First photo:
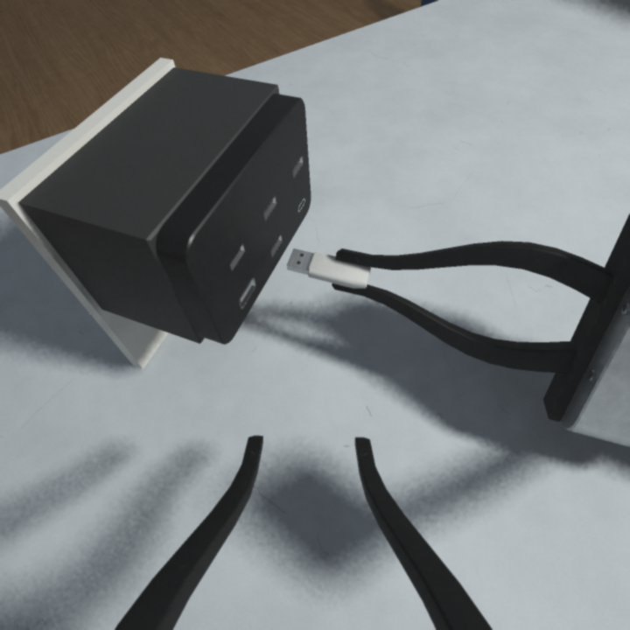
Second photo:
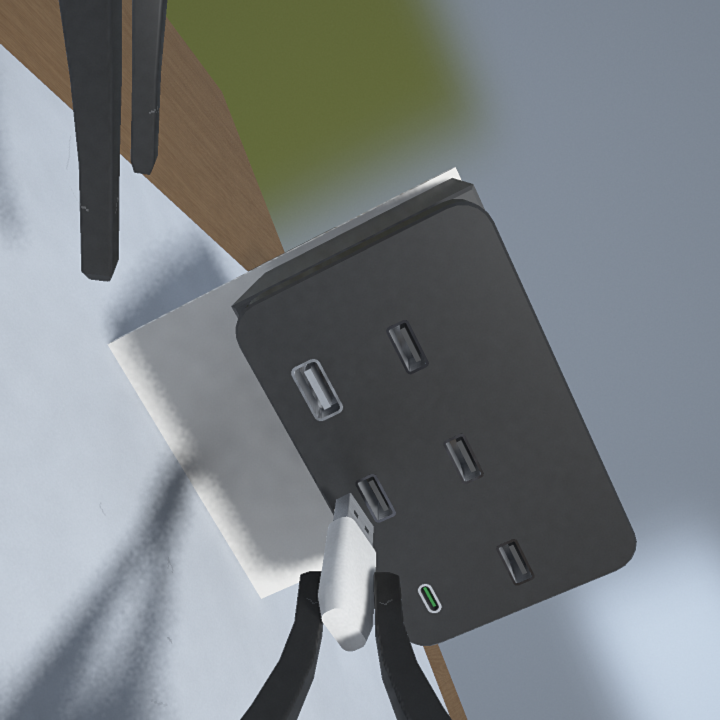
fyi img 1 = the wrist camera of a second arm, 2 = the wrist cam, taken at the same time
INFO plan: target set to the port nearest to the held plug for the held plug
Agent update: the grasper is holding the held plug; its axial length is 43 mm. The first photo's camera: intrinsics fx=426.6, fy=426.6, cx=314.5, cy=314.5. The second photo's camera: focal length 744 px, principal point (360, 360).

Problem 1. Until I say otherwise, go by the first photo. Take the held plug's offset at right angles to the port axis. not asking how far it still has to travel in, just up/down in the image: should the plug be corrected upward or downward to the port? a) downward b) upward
b

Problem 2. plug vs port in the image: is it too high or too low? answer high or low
low

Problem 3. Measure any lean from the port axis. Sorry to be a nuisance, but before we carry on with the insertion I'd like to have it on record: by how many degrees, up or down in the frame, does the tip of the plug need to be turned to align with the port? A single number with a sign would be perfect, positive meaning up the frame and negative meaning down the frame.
+2°

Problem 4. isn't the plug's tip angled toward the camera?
yes

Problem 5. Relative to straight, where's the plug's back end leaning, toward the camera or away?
It's leaning away from the camera.

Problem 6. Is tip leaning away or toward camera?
toward

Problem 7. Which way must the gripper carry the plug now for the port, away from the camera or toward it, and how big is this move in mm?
Toward the camera, 2 mm.

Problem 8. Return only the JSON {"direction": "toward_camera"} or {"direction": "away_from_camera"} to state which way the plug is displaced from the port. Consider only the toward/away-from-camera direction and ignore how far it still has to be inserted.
{"direction": "away_from_camera"}

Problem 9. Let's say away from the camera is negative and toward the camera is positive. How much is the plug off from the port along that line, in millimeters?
-2 mm
